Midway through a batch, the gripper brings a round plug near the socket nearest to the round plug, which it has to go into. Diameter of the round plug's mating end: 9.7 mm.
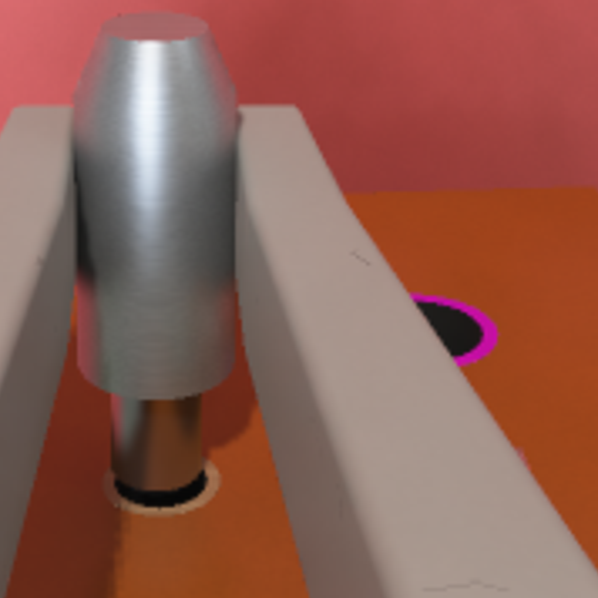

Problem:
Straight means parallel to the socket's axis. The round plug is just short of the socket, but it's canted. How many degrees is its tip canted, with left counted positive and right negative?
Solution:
+2°

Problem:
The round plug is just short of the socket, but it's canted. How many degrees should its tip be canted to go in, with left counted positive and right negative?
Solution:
-2°
